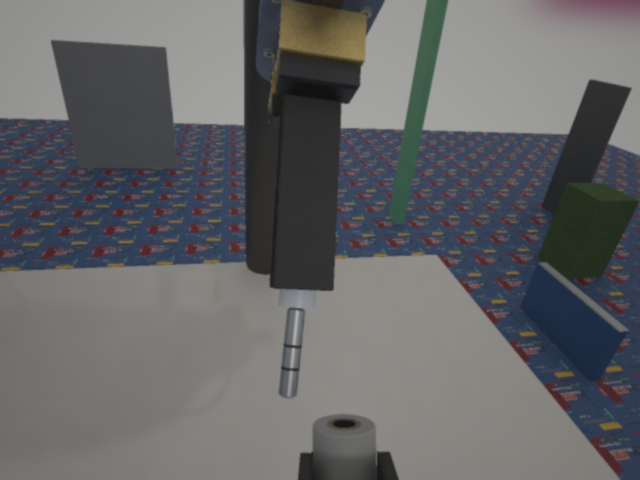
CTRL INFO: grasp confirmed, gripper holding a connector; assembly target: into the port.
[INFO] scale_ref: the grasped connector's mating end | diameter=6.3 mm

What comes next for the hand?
Tilt the connector's back end 6 degrees left and 3 degrees toward the camera, pivoting on its tip. Move the connector 18 mm right and 17 mm toward the camera. Then guide it straight in.
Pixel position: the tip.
[287, 397]
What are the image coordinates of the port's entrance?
[343, 424]
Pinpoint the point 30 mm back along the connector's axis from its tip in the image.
[296, 307]
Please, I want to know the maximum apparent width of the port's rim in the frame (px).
23 px
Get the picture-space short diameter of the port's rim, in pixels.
8 px
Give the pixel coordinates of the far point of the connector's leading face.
[287, 395]
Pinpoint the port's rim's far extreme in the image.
[343, 420]
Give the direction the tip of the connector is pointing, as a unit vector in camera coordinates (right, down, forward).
[-0.09, 0.98, -0.16]
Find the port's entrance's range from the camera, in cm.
13.2 cm
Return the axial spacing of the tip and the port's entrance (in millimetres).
3 mm
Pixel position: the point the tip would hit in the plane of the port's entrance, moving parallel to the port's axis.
[287, 407]
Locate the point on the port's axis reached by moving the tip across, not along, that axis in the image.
[343, 412]
